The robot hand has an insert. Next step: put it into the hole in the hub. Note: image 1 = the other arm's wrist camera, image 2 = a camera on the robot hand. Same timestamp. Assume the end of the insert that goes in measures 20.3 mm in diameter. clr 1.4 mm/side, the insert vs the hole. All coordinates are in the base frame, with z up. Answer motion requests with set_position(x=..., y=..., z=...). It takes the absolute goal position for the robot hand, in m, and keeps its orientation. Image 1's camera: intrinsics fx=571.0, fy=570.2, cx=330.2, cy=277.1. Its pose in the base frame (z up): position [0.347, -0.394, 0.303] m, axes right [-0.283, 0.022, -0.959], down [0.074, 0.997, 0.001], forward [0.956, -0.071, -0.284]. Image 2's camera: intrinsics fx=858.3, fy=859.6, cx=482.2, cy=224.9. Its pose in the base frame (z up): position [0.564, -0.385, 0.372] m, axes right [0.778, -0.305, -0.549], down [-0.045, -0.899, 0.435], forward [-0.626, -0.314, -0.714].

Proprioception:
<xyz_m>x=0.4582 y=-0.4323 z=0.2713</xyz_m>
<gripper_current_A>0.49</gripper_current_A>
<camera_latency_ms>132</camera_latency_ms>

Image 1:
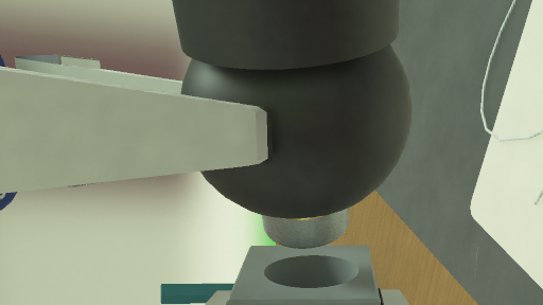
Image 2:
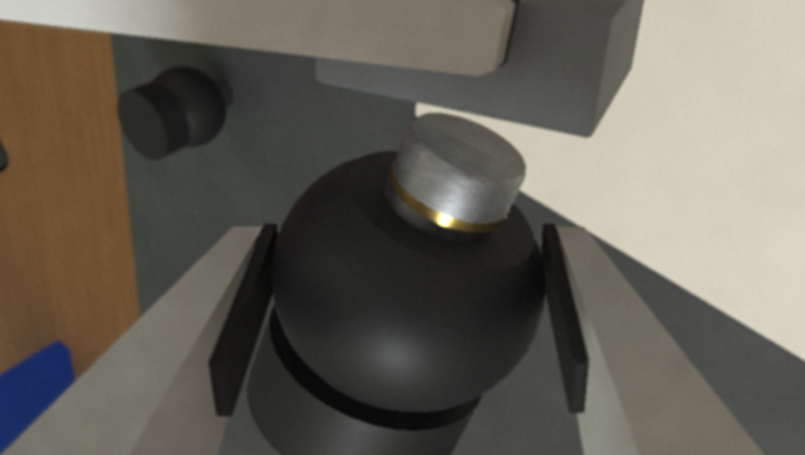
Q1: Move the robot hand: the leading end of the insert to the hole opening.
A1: set_position(x=0.4628, y=-0.4220, z=0.2692)
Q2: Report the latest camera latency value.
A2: 132 ms
